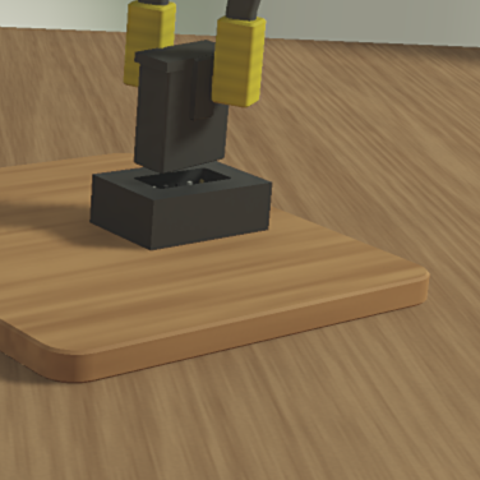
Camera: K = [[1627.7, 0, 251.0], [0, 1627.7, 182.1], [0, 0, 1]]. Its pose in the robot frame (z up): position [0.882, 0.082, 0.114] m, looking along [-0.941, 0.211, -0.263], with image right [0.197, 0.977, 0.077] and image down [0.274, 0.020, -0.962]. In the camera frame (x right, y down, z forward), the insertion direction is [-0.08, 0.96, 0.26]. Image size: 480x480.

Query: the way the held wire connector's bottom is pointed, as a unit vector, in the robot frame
[-0.06, 0.01, -1.00]
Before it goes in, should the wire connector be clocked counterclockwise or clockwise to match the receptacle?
clockwise
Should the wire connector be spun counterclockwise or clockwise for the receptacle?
Clockwise
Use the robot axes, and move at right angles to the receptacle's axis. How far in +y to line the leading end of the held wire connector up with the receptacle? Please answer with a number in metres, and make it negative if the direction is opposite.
+0.001
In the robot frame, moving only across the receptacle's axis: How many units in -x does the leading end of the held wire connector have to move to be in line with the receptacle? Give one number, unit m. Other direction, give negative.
-0.002
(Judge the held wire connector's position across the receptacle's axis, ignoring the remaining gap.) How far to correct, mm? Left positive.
-1 mm
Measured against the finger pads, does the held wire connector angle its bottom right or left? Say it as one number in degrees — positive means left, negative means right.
0
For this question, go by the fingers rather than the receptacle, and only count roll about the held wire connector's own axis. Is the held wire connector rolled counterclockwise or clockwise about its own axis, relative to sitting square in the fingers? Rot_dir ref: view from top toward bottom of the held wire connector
clockwise
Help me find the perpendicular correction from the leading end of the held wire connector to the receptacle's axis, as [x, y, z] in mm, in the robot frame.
[1.6, 0.7, 0.0]
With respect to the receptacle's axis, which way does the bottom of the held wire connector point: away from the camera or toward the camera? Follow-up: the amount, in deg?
4° away
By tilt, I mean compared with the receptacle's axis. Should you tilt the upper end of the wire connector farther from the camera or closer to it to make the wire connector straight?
farther
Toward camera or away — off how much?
1 mm away from the camera.
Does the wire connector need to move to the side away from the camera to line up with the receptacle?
No
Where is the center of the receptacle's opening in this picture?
(183, 178)
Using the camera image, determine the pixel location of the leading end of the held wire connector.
(179, 160)
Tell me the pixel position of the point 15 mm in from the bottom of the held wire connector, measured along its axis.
(184, 87)
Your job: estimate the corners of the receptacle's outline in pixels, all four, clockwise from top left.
(131, 177), (205, 167), (233, 178), (159, 189)
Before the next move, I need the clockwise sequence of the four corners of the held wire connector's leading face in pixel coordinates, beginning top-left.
(131, 162), (196, 147), (226, 158), (161, 174)
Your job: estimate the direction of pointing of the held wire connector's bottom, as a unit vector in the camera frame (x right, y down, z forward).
[-0.08, 0.94, 0.32]
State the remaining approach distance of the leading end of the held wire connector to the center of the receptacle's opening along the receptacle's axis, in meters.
0.003 m
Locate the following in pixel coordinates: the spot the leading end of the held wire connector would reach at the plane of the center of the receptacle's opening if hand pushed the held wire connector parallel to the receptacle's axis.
(178, 175)
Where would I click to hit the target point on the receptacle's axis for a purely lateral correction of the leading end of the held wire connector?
(184, 163)
